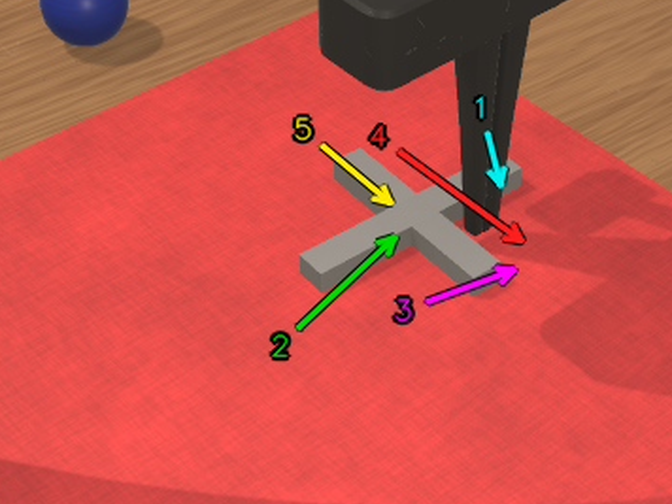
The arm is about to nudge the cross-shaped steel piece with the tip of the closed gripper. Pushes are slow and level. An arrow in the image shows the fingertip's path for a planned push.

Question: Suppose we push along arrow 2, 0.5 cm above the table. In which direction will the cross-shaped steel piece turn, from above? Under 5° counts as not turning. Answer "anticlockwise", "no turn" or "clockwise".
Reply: clockwise
